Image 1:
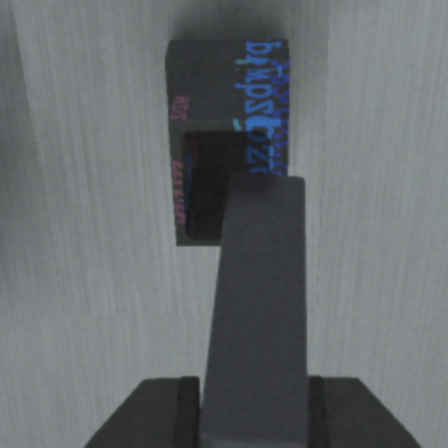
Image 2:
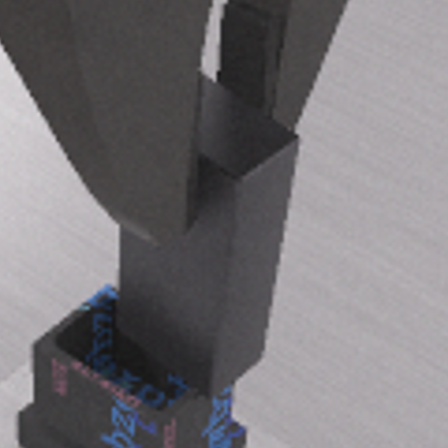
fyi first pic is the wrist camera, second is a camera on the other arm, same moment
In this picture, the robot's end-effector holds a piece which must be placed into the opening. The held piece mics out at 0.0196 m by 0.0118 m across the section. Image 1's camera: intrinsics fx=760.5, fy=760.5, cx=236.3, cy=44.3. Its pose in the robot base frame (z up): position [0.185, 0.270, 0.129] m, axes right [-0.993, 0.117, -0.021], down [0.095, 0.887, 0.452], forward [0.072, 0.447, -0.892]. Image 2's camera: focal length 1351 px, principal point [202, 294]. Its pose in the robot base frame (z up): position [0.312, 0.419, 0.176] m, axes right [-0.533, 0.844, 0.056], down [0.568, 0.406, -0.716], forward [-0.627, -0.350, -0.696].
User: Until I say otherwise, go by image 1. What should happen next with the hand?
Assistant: Tilt the piece's rear end 3 degrees to the right and 4 degrees nearer to the camera, pivoting on its tip. Turn it 4 degrees anticlockwise, as seen from its rear end. Shift the piece 6.0 mm to the left and 5.4 mm nearer to the camera. Then guide it straight in.

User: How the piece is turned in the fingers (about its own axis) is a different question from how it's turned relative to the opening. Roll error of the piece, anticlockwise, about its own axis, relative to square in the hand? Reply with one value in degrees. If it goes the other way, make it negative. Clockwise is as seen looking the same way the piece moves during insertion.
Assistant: -4

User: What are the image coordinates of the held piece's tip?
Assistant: [263, 219]

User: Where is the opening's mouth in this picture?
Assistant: [225, 187]

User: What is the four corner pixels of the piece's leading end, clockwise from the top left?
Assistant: [229, 169], [305, 175], [294, 265], [224, 259]

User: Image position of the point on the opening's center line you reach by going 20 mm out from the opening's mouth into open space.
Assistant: [220, 279]

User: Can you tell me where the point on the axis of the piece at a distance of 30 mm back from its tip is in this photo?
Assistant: [253, 385]

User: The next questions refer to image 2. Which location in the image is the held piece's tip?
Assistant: [189, 342]

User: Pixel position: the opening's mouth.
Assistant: [134, 350]

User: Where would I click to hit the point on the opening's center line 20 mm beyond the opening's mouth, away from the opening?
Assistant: [137, 250]

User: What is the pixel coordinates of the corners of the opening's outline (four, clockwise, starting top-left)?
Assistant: [48, 341], [109, 292], [220, 360], [161, 414]

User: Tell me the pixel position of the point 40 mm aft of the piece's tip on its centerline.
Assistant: [210, 139]

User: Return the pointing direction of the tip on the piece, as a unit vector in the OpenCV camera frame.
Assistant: [-0.07, 0.66, 0.75]

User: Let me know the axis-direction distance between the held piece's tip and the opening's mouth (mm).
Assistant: 1.0 mm

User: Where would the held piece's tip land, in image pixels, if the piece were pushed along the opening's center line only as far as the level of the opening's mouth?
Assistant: [188, 346]

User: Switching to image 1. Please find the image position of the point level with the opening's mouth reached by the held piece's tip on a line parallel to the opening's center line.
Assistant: [263, 215]
